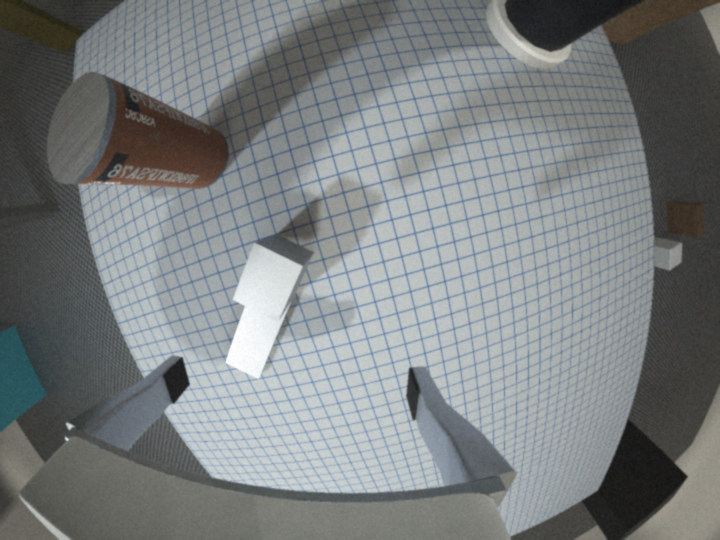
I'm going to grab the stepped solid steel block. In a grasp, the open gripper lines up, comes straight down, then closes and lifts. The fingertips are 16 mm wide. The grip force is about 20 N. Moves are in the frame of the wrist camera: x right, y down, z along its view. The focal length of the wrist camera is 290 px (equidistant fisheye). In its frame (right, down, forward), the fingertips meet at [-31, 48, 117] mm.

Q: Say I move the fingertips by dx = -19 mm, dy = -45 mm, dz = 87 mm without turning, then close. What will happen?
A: It swings in the fingers, since they grip too far from its center of mass.
